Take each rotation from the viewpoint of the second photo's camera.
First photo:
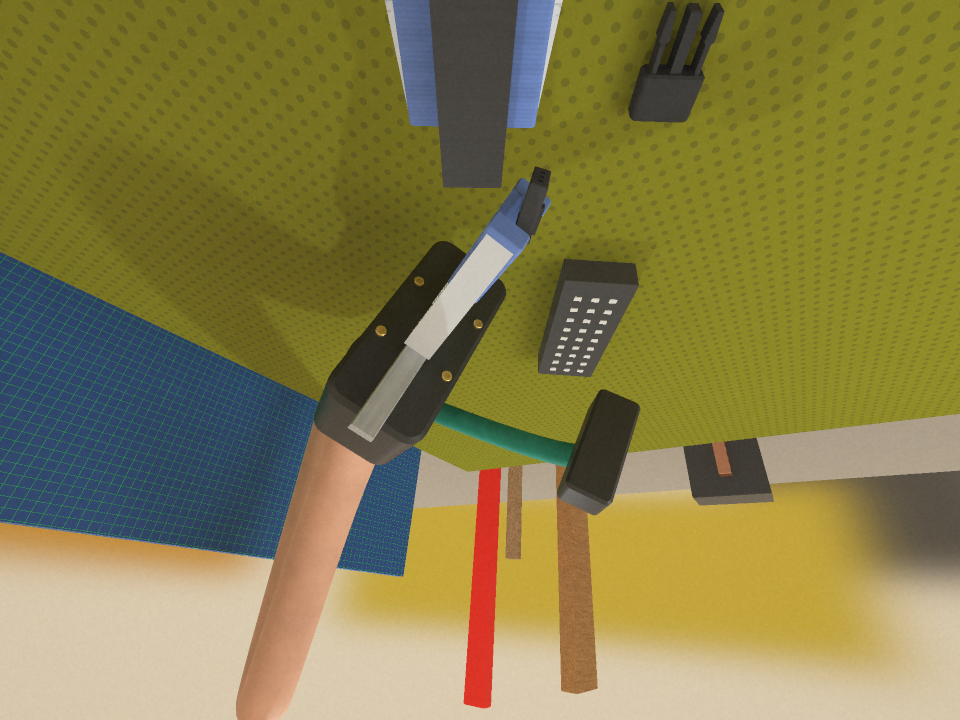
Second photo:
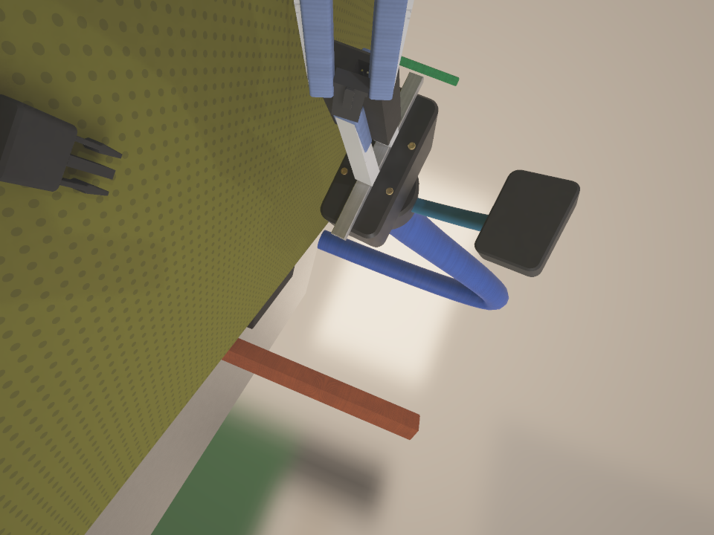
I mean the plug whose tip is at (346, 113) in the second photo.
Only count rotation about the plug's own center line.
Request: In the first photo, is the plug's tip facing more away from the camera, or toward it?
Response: toward
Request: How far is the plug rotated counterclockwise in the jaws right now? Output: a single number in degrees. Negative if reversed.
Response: -12
